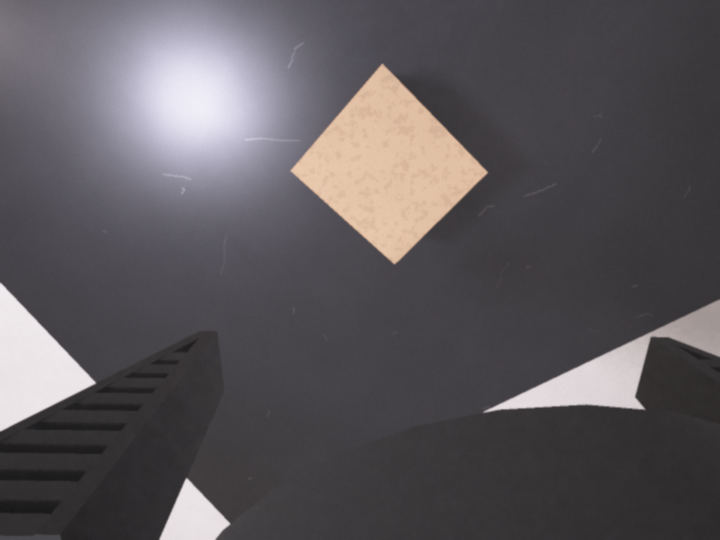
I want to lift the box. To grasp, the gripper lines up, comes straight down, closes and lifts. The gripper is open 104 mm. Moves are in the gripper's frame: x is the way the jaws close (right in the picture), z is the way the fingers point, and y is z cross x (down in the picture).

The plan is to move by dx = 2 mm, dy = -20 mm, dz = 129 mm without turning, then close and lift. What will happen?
It slips out of the fingers as they lift.
